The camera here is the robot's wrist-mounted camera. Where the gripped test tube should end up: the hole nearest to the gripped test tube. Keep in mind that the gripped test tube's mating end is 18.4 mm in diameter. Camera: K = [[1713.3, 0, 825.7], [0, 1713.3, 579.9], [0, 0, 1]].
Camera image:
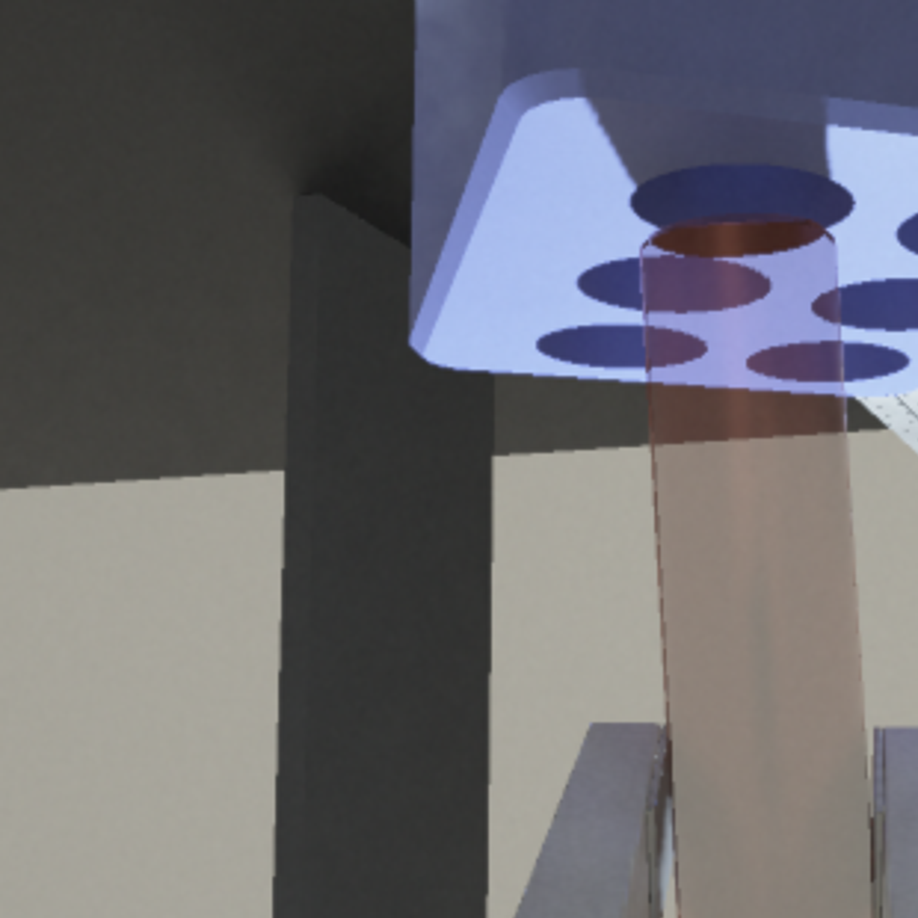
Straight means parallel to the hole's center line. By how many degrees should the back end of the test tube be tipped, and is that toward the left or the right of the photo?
3°, toward the left.
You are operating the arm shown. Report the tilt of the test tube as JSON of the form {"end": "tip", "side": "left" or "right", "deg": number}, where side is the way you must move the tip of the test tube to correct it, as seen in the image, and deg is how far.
{"end": "tip", "side": "right", "deg": 3}
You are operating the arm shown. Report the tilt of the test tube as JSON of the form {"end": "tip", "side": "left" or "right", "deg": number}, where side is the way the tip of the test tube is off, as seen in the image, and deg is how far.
{"end": "tip", "side": "left", "deg": 3}
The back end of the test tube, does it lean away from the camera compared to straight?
Yes
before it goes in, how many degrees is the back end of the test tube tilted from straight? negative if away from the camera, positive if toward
-4°
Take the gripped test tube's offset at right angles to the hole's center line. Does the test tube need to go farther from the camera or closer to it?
Farther from the camera, by 3.6 mm.
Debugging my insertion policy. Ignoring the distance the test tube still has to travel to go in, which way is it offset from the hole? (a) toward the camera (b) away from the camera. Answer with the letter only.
a
